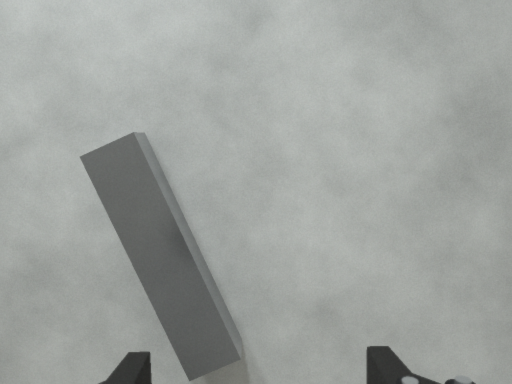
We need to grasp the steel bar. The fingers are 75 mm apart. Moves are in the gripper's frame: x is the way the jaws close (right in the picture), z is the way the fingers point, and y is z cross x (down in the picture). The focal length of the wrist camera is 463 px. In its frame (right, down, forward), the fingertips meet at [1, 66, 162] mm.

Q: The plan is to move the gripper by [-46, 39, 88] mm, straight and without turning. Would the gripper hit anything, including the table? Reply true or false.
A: false

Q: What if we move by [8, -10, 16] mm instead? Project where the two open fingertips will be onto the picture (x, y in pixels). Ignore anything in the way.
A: [180, 336] and [376, 331]

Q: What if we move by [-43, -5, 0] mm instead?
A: [26, 372] and [242, 367]

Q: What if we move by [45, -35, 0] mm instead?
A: [279, 283] and [499, 278]
